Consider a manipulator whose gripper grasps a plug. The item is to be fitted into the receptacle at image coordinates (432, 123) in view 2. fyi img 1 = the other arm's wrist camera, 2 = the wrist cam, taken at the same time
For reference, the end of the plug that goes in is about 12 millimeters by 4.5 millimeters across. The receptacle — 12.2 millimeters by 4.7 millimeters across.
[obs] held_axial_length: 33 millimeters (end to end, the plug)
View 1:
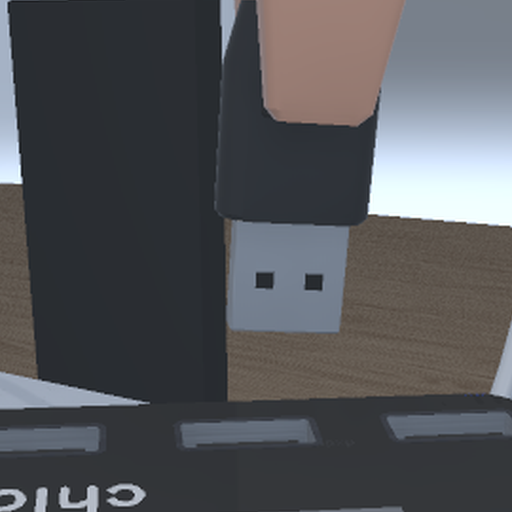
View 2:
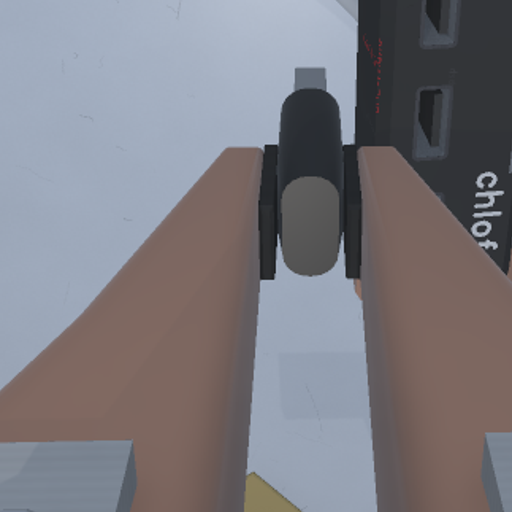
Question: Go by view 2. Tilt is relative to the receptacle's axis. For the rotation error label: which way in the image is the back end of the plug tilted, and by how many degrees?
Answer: Left, 5°
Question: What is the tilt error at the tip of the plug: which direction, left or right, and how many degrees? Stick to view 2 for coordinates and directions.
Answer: Right, 5°
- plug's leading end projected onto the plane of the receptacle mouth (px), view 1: (281, 347)
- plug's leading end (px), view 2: (310, 103)
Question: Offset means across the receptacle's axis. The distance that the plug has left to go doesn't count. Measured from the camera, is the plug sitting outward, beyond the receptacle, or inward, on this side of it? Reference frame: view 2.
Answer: Inward
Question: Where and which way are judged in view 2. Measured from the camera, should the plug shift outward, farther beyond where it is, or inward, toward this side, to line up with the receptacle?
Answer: Outward
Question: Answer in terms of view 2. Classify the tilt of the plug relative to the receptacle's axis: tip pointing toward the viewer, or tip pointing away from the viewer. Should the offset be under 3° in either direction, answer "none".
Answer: away
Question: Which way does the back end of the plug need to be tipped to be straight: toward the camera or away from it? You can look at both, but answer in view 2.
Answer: The back end needs to be tipped away from the camera.
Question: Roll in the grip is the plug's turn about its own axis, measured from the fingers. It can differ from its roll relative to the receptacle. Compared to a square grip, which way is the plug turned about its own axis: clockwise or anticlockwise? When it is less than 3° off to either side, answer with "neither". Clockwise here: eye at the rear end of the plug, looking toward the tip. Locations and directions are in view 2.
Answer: neither
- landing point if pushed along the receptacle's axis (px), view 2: (308, 96)
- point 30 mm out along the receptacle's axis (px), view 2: (489, 239)
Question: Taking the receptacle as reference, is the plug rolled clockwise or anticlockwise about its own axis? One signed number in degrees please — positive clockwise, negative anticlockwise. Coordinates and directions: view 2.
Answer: 0
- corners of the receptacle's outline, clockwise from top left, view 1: (180, 423), (307, 419), (316, 442), (183, 448)
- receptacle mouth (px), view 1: (247, 433)
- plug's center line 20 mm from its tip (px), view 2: (310, 169)
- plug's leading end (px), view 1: (282, 327)
